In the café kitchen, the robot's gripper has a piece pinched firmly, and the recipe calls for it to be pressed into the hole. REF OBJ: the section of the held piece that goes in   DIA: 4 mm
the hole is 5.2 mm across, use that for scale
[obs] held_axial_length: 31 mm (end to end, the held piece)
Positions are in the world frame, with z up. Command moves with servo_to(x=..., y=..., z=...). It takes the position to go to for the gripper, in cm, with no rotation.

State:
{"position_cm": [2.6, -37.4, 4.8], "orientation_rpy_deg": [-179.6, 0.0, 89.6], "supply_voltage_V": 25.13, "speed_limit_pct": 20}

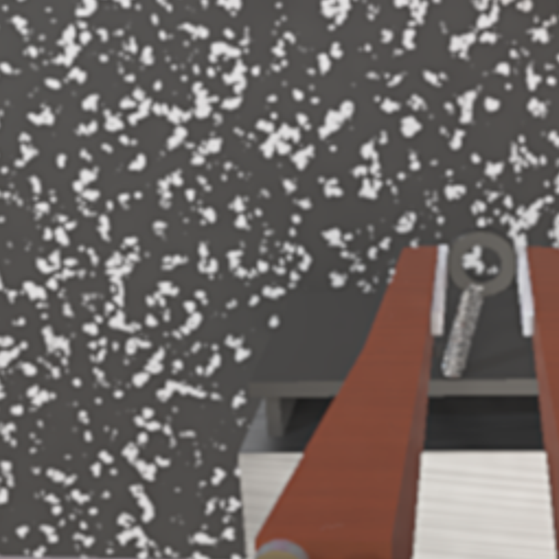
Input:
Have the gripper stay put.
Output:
servo_to(x=2.6, y=-37.4, z=4.8)
